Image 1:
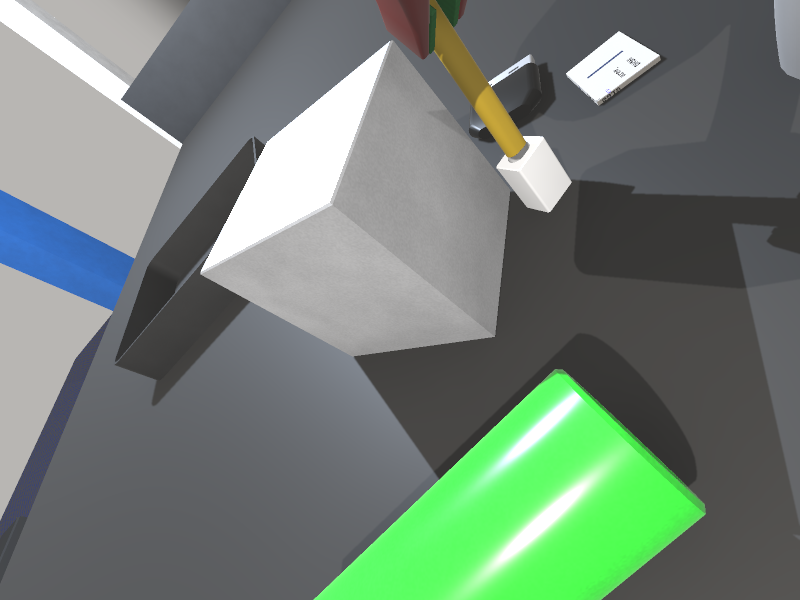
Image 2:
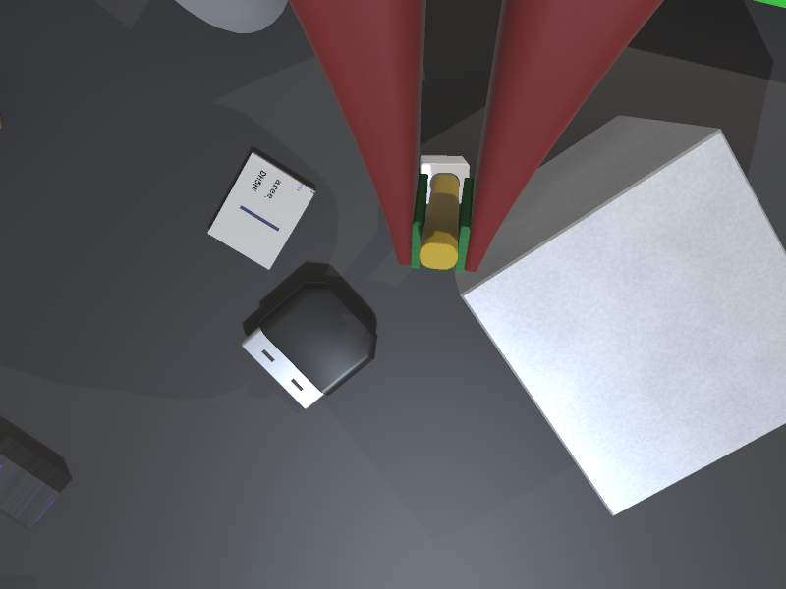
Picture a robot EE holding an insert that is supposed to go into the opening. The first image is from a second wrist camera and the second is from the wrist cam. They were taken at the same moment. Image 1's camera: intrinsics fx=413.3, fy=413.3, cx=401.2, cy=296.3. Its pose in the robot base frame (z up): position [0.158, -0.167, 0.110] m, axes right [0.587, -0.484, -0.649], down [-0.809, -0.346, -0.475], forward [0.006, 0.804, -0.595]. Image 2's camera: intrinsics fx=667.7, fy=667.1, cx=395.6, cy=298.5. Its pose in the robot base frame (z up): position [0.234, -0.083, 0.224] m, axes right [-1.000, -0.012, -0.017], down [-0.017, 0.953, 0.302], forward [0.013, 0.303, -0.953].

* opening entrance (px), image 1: (518, 152)
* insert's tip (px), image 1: (516, 149)
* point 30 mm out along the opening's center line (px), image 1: (470, 83)
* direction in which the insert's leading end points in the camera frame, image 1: [0.64, 0.56, 0.53]
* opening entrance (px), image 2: (444, 183)
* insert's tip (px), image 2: (445, 184)
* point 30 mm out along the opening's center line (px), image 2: (450, 200)
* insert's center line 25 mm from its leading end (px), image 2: (443, 204)
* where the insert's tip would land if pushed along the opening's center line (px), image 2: (445, 183)
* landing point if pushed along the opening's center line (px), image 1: (518, 152)
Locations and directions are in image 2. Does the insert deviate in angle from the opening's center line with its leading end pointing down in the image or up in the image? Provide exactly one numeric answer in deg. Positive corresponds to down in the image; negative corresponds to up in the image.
-5
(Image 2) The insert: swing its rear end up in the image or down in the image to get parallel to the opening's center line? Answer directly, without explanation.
up
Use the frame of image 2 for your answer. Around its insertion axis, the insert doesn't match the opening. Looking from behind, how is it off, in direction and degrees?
Clockwise by 4°
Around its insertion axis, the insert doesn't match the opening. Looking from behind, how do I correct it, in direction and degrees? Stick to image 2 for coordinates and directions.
Counter-clockwise by 4°
